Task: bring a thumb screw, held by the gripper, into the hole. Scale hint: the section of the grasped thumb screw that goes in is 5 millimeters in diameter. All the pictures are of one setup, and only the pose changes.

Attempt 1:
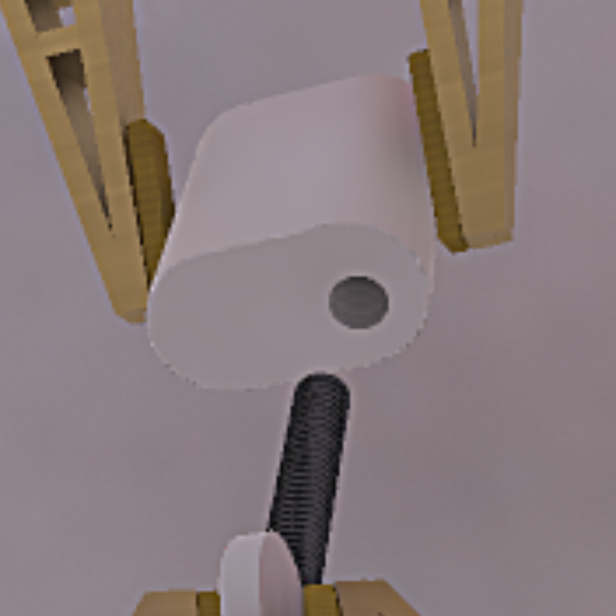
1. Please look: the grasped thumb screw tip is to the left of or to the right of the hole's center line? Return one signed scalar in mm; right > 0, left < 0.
-2
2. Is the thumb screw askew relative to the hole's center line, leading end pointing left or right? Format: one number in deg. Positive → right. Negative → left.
0.2
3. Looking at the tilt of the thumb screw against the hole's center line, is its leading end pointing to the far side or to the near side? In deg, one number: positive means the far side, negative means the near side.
-3.6
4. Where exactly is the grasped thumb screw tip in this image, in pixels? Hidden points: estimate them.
(322, 395)
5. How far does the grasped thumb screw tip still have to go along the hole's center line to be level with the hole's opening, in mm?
10 mm

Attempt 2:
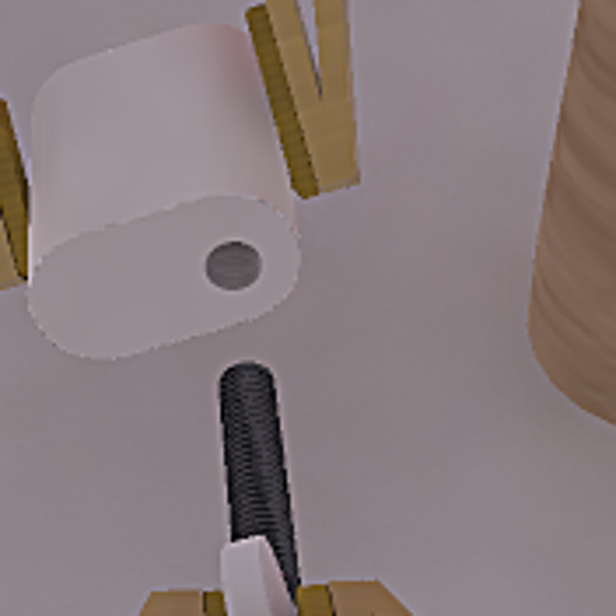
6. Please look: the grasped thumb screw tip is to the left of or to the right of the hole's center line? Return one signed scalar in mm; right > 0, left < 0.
0
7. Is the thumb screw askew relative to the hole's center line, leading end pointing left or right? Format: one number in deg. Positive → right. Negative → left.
0.0
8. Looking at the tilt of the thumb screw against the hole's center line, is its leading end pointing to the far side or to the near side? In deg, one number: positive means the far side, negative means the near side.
0.0
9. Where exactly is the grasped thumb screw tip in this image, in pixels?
(246, 384)
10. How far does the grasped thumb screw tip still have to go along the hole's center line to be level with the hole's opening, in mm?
19 mm

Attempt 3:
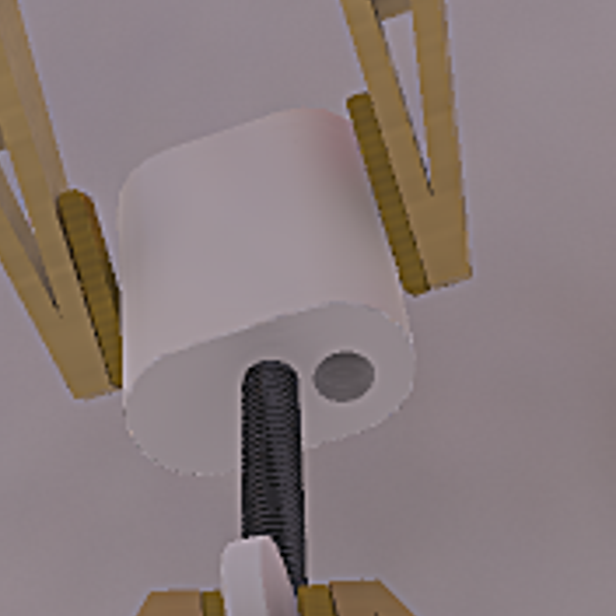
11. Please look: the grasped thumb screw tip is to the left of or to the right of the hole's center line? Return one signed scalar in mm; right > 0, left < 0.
-6
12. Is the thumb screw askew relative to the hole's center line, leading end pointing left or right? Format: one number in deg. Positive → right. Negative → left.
3.4
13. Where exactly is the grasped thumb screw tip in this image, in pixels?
(270, 382)
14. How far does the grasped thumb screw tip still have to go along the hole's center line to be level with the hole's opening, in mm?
2 mm

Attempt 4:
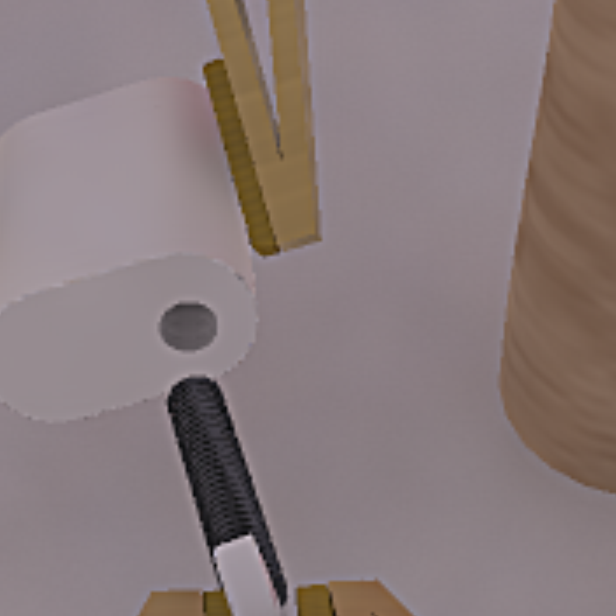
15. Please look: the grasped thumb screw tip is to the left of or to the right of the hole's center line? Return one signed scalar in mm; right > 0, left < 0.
0
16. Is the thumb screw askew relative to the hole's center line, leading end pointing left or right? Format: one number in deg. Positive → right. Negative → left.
-7.4
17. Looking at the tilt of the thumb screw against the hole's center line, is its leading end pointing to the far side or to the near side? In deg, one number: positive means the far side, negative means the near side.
0.6
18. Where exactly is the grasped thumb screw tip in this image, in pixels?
(194, 398)
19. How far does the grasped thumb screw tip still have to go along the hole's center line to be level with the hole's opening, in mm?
11 mm

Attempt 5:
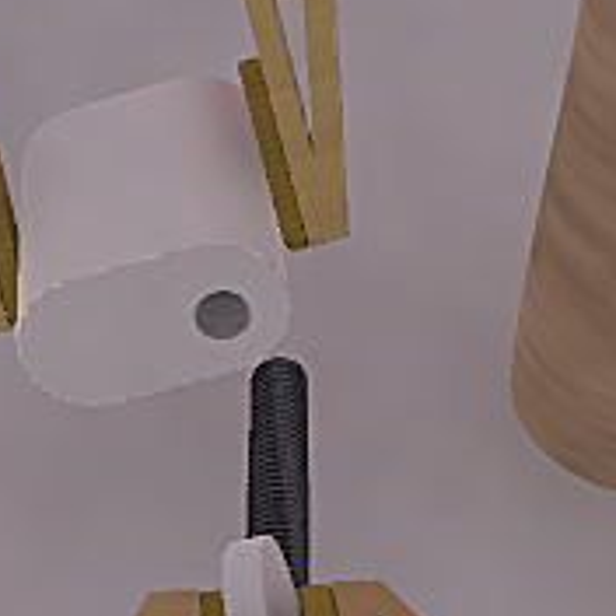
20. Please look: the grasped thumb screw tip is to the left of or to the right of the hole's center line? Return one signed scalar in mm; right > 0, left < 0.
4
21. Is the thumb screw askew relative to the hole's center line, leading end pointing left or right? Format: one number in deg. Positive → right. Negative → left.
4.8
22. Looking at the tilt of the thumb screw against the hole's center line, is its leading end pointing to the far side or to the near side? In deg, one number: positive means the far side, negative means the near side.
-2.0
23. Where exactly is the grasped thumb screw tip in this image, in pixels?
(279, 379)
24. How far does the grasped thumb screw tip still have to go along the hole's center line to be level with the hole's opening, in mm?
17 mm

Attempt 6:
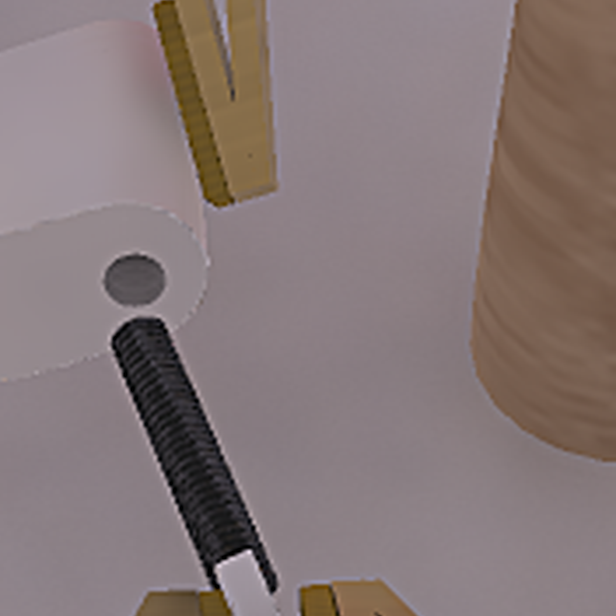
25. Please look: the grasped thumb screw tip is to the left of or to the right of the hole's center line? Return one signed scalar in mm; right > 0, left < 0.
0
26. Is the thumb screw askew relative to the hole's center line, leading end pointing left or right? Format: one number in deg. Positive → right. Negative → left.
-15.6
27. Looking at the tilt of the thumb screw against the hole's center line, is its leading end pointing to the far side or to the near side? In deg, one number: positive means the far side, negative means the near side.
-13.5
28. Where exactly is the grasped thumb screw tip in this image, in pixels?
(138, 335)
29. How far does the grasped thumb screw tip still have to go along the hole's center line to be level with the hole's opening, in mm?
6 mm

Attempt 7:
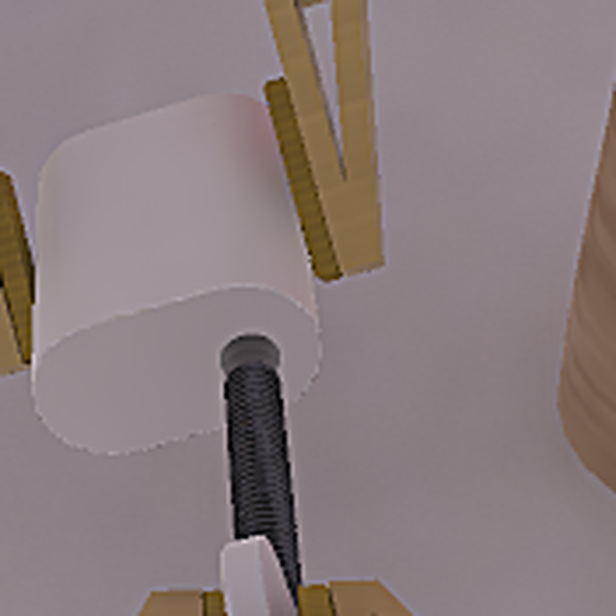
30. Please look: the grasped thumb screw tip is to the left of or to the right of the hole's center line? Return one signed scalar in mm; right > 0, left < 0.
0
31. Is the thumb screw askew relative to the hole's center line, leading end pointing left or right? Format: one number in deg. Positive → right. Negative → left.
0.4
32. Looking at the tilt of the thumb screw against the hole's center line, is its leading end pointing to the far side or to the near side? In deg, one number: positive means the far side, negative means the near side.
0.0
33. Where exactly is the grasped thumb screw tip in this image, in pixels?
(252, 383)
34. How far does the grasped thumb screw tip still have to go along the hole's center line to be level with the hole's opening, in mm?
4 mm

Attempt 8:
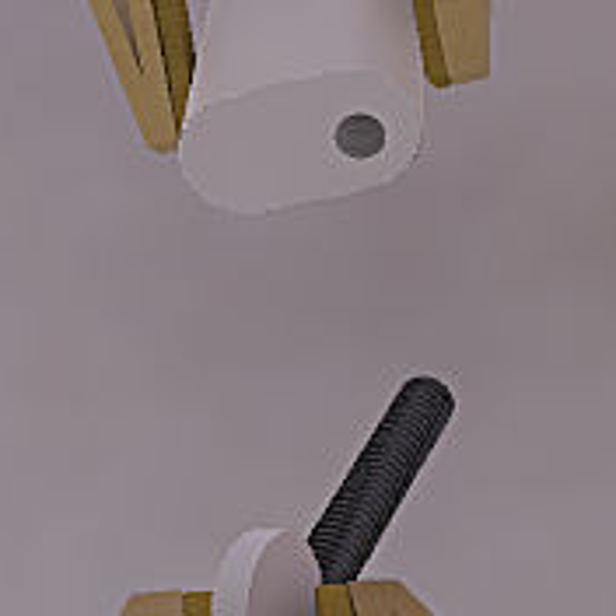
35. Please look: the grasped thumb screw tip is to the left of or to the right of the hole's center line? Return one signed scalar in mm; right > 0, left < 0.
8
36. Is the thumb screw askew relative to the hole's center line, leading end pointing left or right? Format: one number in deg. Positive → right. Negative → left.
17.6
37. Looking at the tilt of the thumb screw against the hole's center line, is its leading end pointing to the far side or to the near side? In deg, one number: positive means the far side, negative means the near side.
-0.2
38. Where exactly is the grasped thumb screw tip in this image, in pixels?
(427, 399)
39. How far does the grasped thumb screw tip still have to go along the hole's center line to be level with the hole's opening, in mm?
51 mm
